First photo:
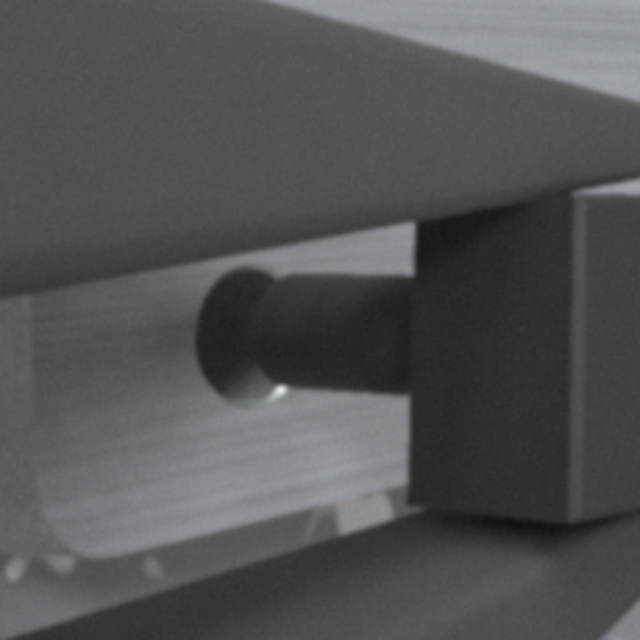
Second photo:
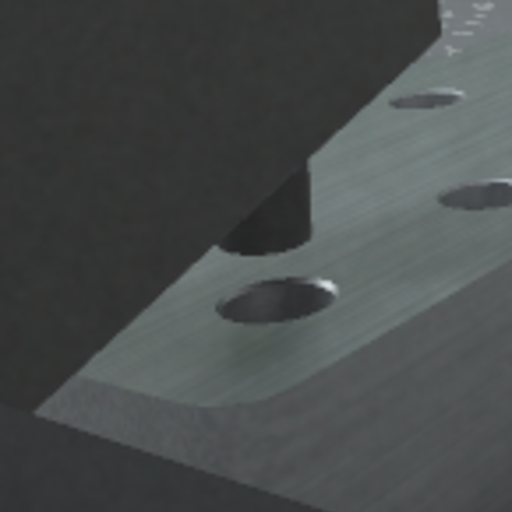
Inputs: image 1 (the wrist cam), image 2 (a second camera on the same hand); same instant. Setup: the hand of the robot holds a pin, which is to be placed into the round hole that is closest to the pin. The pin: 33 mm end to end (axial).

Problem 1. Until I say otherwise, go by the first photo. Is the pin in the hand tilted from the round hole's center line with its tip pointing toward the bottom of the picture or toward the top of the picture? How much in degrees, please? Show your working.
Tip at (295, 330)
30 mm back along its center line: (635, 346)
If it were straight, that would be at (634, 317)
The difference has a component of 28.6 px toward the bottom of the picture
At about 16.44 px/mm, that's 28.6 / 16.44 = 1.7 mm
Its tail end leans asin(1.7 / 30) = 3° that way, so its tip points toward the top of the picture
Final answer: Up, 3°
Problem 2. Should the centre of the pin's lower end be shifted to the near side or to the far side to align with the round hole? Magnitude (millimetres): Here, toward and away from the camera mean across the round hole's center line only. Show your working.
The first photo: tip at (295, 330), round hole at (251, 335)
The second photo: tip at (263, 237), round hole at (277, 299)
Let g be the gap along the axis, d the offset away from the first photo's camera, and s the offset downward in the first photo
s ≈ -0.3 mm
In the first photo it looks 3.0 mm out along the axis: 0.66 g + 0.75 d = 3.0
In the second photo it looks 4.9 mm out along the axis: 0.94 g + 0.22 d - 0.25 s = 4.9
Solving: g = 5.3 mm, d = -0.7 mm
Final answer: Far side, 0.7 mm
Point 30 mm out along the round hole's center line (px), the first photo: (575, 323)
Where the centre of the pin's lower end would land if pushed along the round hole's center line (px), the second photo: (268, 302)
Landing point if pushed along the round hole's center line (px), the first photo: (243, 332)
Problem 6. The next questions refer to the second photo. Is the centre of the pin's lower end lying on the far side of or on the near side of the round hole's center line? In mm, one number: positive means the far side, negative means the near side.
-0.3
